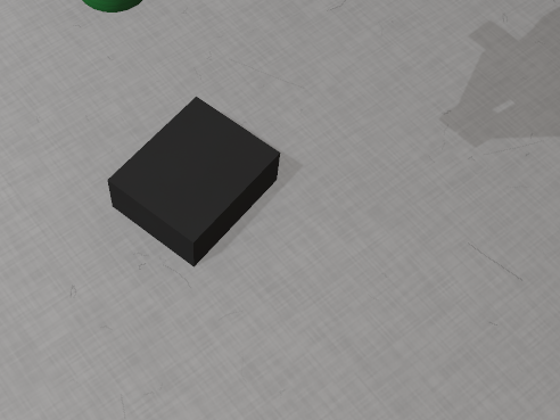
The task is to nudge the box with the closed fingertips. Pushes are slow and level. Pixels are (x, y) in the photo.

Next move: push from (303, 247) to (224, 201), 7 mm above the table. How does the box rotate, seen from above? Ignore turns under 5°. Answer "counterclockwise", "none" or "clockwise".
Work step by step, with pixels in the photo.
In the photo, it goes mostly left.
The center of mass is at (195, 179). Projected to the push's height, it's at (195, 184).
The push's line passes through the center of mass.
Pushing left, through the center of mass, slides it with almost no turn.
Answer: none
